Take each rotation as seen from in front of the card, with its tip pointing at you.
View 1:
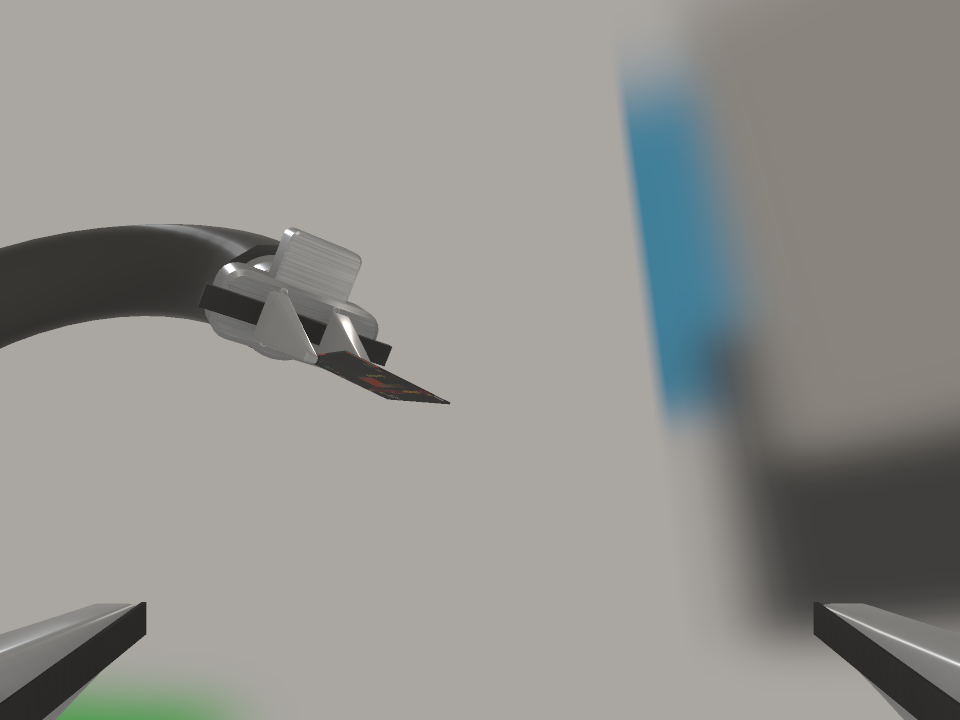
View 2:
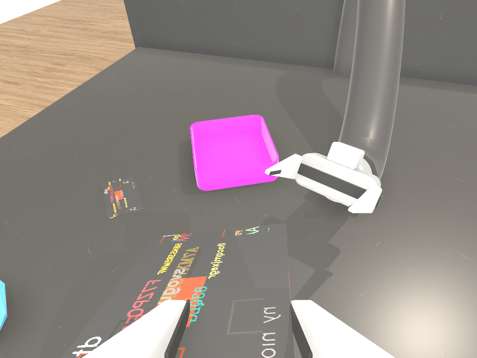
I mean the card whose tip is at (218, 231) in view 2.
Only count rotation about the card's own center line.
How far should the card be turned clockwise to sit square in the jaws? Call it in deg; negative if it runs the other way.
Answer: -9
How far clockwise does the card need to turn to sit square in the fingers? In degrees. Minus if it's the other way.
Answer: -9
